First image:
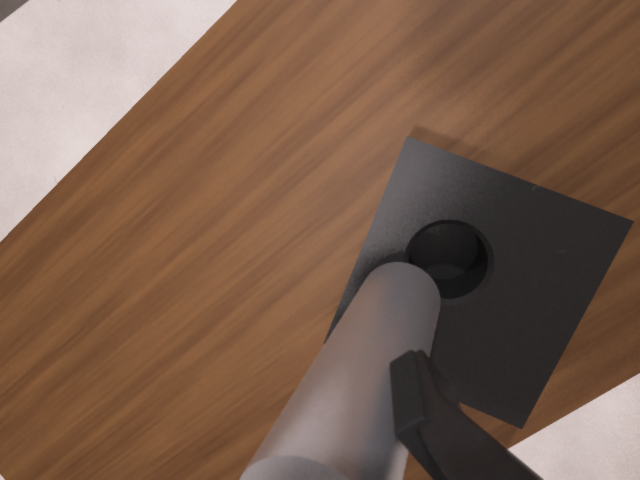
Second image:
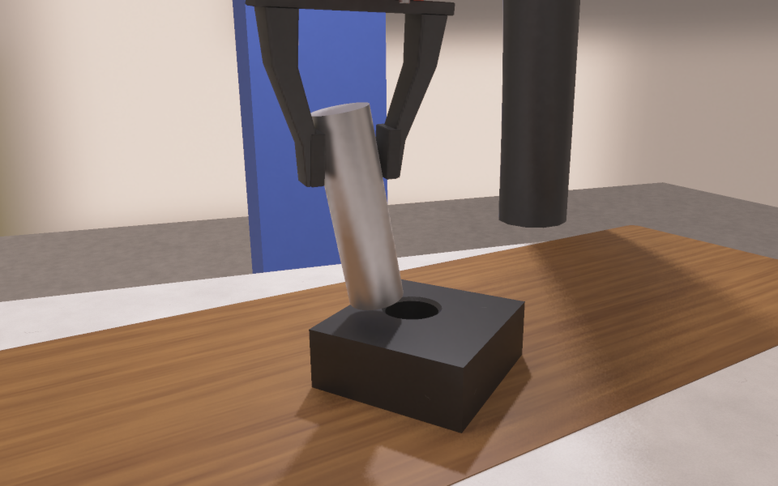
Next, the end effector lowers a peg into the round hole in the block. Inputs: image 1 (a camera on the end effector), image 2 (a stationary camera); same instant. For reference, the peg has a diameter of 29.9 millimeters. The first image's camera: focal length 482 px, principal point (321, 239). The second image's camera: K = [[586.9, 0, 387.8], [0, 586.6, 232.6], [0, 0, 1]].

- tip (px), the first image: (400, 299)
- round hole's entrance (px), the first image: (448, 263)
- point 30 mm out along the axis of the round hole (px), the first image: (454, 283)
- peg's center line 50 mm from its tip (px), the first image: (370, 370)
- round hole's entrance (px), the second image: (411, 307)
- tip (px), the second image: (376, 296)
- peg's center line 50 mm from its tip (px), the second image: (359, 211)
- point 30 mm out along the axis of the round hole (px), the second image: (411, 257)
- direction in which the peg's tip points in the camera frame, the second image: [0.17, 0.92, 0.35]
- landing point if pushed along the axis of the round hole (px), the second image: (376, 314)
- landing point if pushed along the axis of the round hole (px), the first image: (400, 291)
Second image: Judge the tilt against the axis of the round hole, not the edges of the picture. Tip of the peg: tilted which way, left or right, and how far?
9° to the right
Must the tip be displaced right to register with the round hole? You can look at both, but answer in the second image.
yes
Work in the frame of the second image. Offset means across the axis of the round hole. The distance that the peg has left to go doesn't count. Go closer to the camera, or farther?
Farther.
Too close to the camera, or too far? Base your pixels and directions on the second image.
Too close.
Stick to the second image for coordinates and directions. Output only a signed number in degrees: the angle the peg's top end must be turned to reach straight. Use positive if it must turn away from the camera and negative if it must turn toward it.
6
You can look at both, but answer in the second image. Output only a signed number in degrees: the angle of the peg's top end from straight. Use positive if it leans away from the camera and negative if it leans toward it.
-6
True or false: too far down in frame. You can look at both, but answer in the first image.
True
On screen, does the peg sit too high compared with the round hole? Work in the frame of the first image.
No
